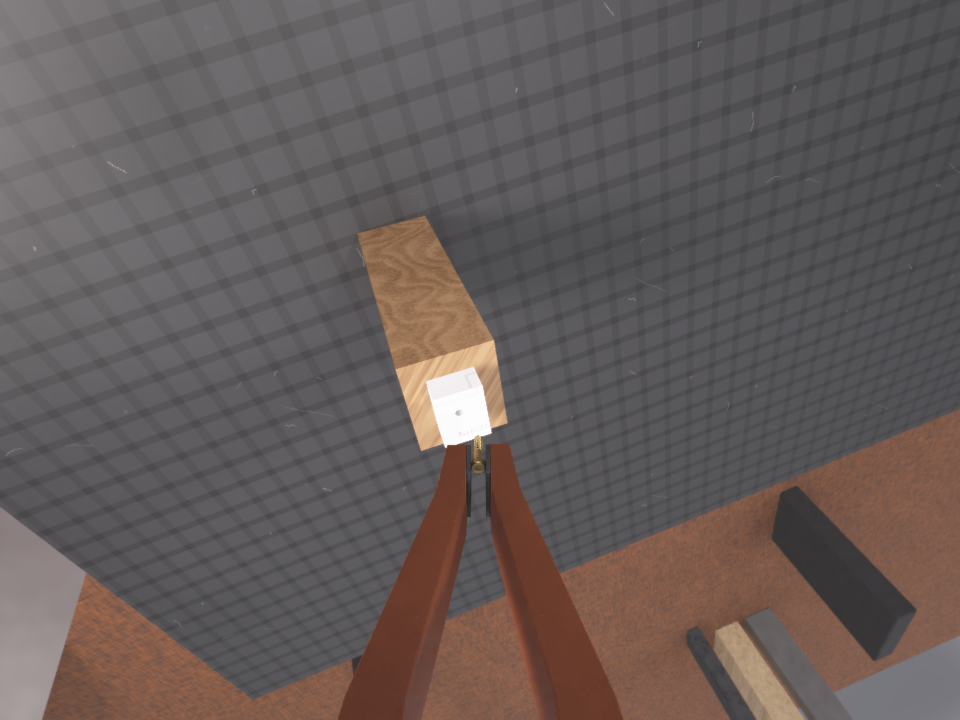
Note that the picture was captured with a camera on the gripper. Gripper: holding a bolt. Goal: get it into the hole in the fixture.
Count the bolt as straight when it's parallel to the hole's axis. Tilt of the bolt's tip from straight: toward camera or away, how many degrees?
Away, 15°

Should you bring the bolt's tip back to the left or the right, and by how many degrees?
The left, 12°

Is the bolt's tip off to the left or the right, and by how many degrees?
The right, 12°

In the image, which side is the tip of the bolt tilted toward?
Right

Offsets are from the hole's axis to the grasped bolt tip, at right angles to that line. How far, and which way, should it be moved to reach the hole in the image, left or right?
2.8 mm left

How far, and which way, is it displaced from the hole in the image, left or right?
2.8 mm right

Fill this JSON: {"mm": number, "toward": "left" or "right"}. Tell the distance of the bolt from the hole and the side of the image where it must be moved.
{"mm": 2.8, "toward": "left"}

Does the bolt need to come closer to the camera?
No.
